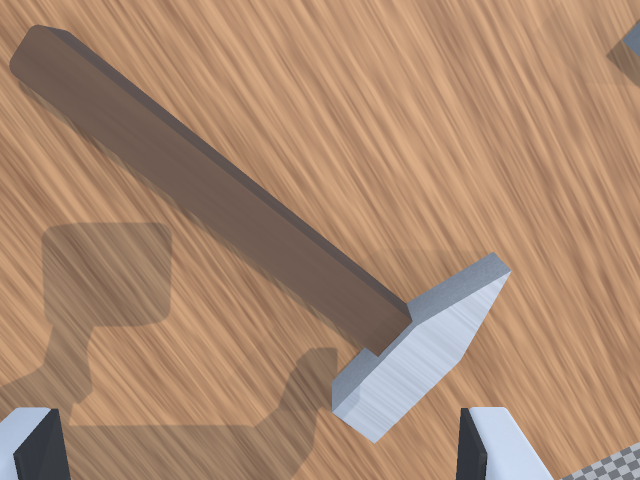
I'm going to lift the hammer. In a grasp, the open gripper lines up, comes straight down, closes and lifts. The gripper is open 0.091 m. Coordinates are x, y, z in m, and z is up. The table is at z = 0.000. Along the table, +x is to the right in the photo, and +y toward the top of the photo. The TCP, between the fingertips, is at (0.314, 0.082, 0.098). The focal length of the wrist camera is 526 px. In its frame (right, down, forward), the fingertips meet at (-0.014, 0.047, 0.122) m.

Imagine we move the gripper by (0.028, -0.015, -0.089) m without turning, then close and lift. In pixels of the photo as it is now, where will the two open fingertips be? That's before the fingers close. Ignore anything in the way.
(247, 331) and (474, 330)

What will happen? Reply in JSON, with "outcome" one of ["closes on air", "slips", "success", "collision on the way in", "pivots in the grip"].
{"outcome": "success"}
